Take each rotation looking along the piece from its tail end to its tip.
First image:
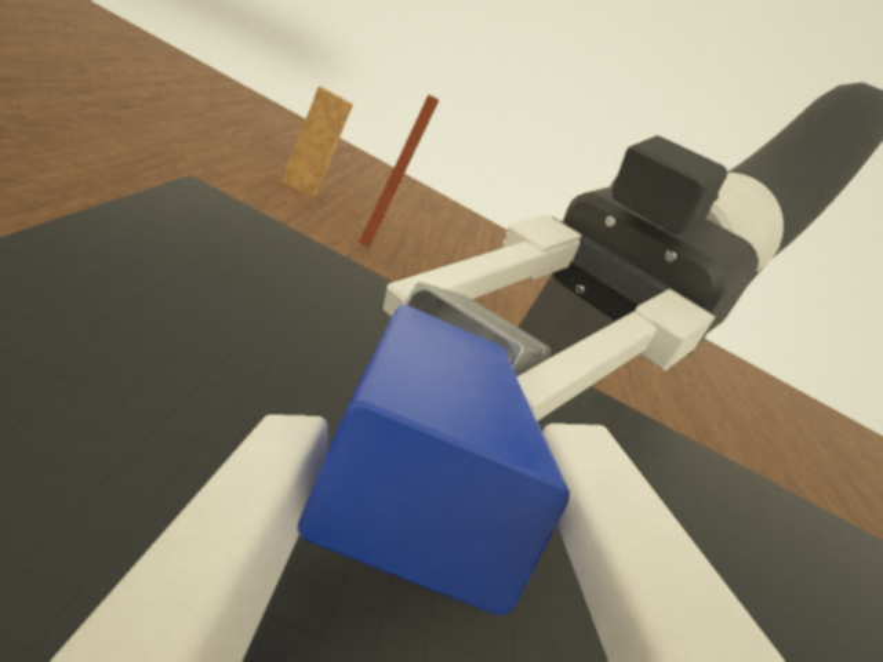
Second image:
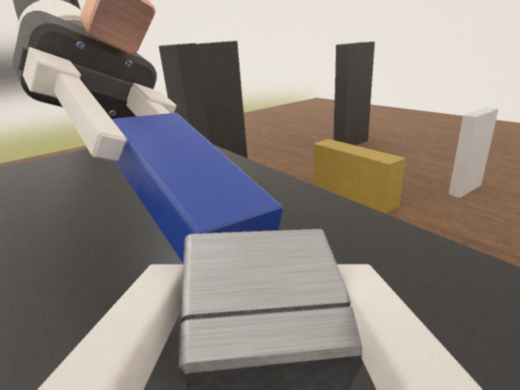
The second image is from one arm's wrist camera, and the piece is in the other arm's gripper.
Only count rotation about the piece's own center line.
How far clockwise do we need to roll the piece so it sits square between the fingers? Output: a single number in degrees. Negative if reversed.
-22

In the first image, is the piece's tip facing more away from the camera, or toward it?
away

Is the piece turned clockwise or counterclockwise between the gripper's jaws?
clockwise
